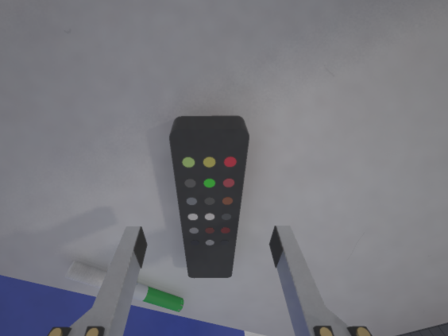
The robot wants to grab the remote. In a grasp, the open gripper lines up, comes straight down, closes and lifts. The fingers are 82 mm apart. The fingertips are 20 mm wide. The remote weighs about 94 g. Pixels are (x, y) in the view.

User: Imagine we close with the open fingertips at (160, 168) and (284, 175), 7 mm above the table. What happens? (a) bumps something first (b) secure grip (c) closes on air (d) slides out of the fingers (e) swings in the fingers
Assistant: b
